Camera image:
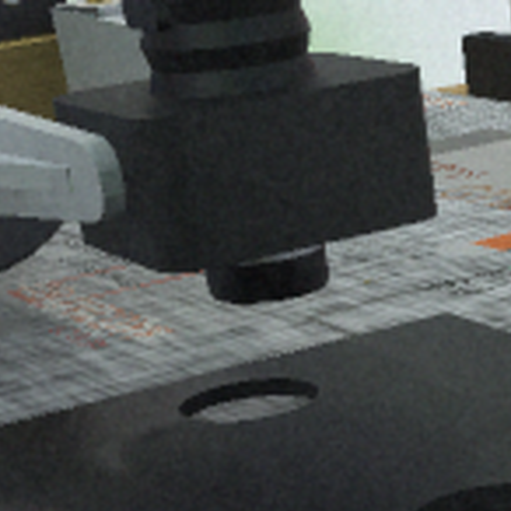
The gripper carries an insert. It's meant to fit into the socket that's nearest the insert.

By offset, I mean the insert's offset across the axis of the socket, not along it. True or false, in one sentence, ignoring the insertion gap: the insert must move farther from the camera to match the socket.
False, it must not move farther from the camera.
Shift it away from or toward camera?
Toward
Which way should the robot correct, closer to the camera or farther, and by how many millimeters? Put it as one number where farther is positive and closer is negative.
-11.7 mm
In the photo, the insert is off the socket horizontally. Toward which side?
The right side
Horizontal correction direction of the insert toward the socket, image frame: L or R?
L
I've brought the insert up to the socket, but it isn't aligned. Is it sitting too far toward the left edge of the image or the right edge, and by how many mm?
The right edge, 5.6 mm
